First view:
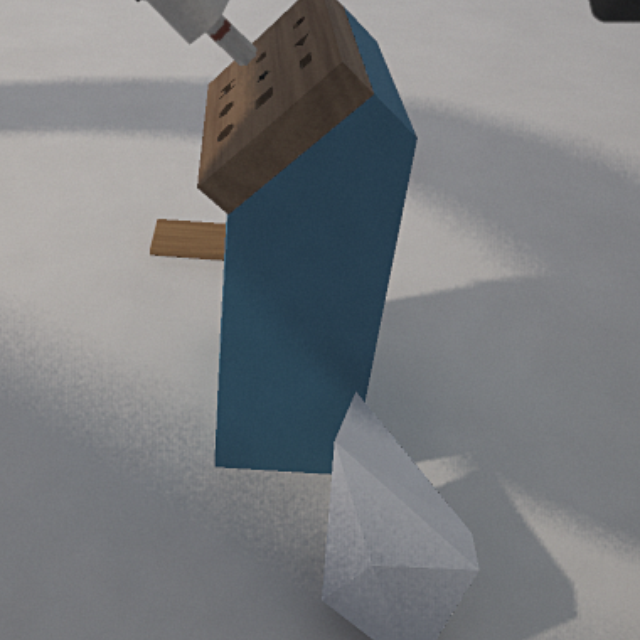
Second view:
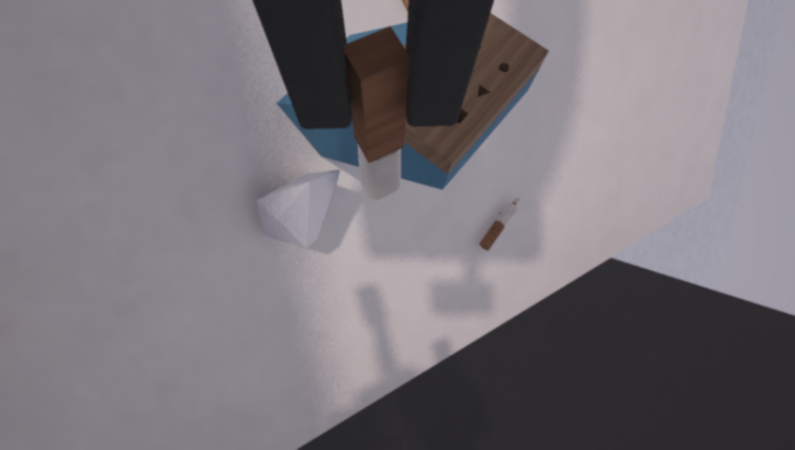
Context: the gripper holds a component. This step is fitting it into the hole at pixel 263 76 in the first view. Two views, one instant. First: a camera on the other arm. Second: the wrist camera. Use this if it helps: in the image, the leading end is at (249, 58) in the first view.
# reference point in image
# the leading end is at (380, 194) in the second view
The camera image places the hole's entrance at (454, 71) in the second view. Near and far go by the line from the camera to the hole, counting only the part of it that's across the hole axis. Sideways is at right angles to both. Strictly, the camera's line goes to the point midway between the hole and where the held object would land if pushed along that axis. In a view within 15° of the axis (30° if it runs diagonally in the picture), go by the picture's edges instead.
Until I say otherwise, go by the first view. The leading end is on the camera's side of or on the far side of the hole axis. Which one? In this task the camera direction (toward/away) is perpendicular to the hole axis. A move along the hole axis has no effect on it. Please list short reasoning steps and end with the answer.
The first view: leading end at (249, 58), hole at (263, 76)
The second view: leading end at (380, 194), hole at (454, 71)
Let g be the gap along the axis, d the offset away from the first view's camera, and s the offset downward in the first view
s ≈ -0.8 mm
In the first view it looks 4.4 mm out along the axis: 0.96 g + 0.28 d = 4.4
In the second view it looks -42.8 mm out along the axis: 0.63 g + 0.76 d + 0.15 s = -42.8
Solving: g = 27.6 mm, d = -79.1 mm
So: camera's side
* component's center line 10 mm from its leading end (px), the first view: (215, 25)
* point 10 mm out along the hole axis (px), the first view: (240, 54)
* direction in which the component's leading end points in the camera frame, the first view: [0.72, 0.61, 0.33]
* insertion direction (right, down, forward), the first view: [0.72, 0.61, 0.33]
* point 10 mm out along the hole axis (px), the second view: (458, 56)
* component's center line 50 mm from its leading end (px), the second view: (378, 111)
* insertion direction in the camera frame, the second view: [-0.03, 0.30, 0.95]
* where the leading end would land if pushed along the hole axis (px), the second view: (381, 220)
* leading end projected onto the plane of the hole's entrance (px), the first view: (339, 146)
